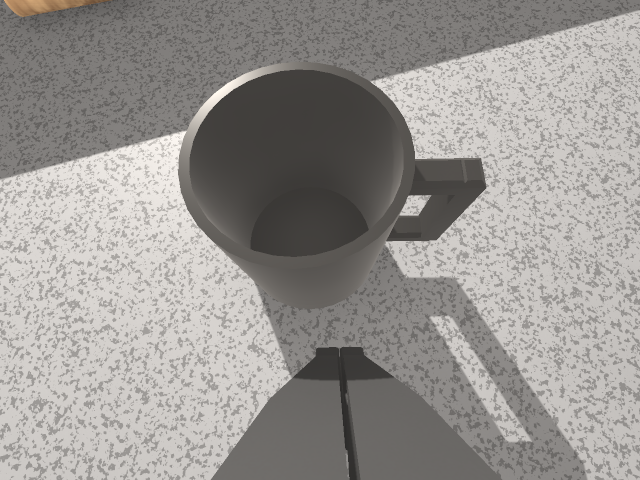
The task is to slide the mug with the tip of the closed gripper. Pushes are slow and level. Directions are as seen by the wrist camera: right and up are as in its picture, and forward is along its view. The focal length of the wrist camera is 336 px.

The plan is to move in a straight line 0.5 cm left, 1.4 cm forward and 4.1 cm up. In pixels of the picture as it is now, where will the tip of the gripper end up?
[327, 261]

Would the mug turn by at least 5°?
No.

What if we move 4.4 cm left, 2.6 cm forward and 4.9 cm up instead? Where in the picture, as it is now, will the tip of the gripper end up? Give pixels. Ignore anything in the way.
[243, 241]
